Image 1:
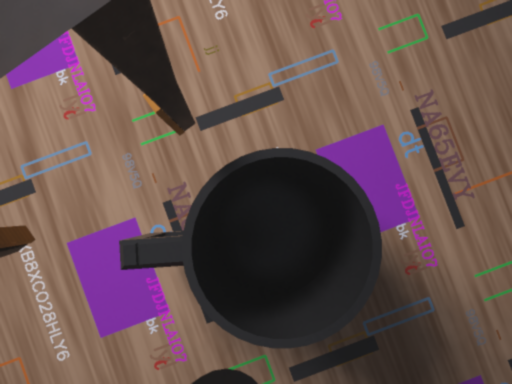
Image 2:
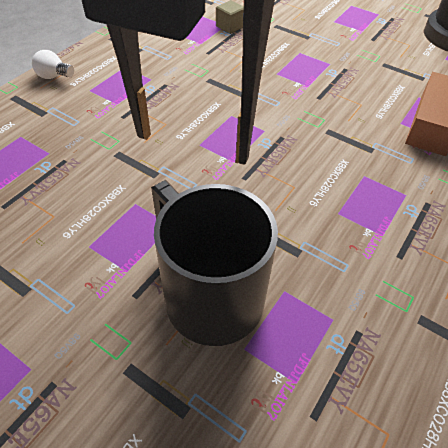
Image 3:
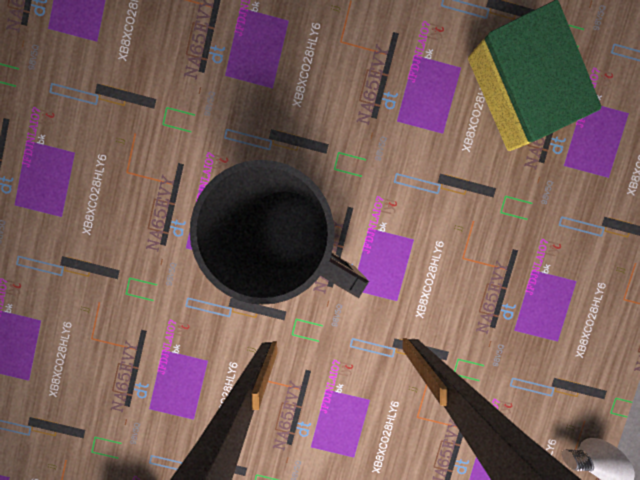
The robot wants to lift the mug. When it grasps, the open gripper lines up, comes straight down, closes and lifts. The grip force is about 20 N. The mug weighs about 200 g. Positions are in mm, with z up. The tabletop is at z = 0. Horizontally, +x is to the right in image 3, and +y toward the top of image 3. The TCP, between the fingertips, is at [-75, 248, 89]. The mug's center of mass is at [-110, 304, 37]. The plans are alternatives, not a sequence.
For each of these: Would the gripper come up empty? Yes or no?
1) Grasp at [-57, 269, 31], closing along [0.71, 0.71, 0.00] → Yes
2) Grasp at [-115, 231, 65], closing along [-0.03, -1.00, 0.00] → Yes
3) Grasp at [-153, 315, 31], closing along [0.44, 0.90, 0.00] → Yes
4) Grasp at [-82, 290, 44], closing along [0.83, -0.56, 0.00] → No
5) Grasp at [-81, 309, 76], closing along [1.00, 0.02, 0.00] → No
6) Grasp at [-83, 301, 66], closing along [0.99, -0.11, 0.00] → No
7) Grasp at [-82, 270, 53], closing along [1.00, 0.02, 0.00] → Yes
